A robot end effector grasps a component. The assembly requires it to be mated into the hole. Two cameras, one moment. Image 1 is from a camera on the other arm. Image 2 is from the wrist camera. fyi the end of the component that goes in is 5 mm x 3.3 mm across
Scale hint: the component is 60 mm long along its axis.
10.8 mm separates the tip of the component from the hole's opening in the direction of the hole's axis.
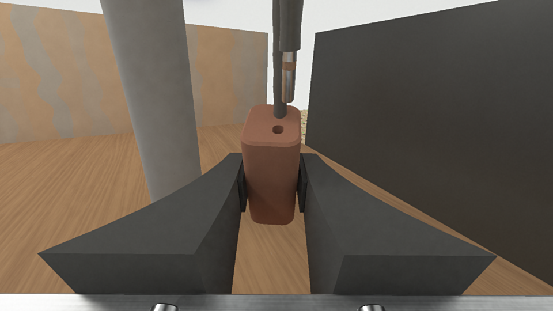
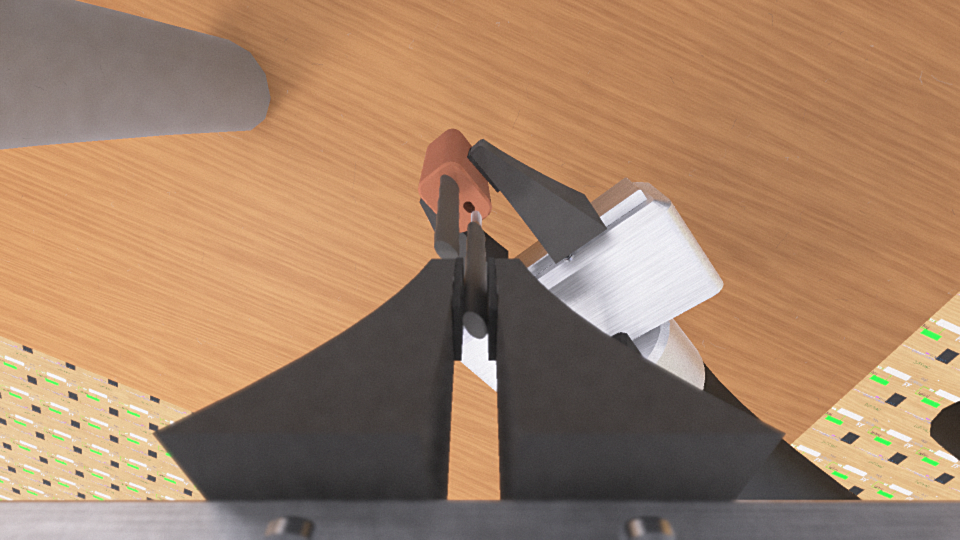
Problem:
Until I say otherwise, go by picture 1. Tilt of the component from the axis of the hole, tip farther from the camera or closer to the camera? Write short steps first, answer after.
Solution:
Tip at (288, 100)
20 mm back along its center line: (291, 22)
If it were straight, that would be at (291, 22)
The difference has a component of 0.9 px farther from the camera
At about 0.63 px/mm, that's 0.9 / 0.63 = 1.4 mm
Its back end leans asin(1.4 / 20) = 4° that way, so its tip points closer to the camera
=> Closer
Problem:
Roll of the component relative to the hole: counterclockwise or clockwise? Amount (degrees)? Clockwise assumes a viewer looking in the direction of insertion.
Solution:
Clockwise, 14°
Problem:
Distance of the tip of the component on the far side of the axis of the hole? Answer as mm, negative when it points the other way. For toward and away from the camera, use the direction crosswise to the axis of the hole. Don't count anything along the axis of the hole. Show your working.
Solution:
Picture 1: tip at (288, 100), hole at (278, 129)
Picture 2: tip at (476, 216), hole at (469, 207)
Let g be the gap along the axis, d the offset away from picture 1's camera, and s the offset to the right in picture 1
s ≈ 3.0 mm
In picture 1 it looks 8.8 mm out along the axis: 0.84 g + 0.54 d - 0.01 s = 8.8
In picture 2 it looks 3.5 mm out along the axis: 0.45 g - 0.71 d - 0.55 s = 3.5
Solving: g = 10.8 mm, d = -0.4 mm
=> -0.4
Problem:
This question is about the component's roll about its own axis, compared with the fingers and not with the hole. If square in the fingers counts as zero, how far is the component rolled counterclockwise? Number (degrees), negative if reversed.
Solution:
23
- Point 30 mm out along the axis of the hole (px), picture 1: (278, 26)
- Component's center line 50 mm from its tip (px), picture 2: (475, 299)
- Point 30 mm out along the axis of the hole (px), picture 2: (471, 248)
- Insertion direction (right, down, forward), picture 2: [-0.05, -0.59, 0.81]
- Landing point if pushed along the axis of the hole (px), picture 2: (475, 203)
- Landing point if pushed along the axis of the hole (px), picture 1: (286, 130)
